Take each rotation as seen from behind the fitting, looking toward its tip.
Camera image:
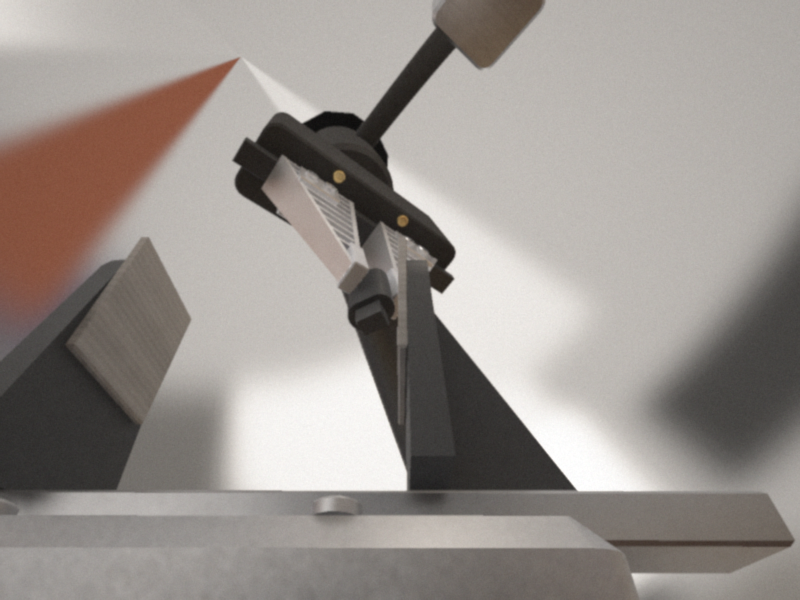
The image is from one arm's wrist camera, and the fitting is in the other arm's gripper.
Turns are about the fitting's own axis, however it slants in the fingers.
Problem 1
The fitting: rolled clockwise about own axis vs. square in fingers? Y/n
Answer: no
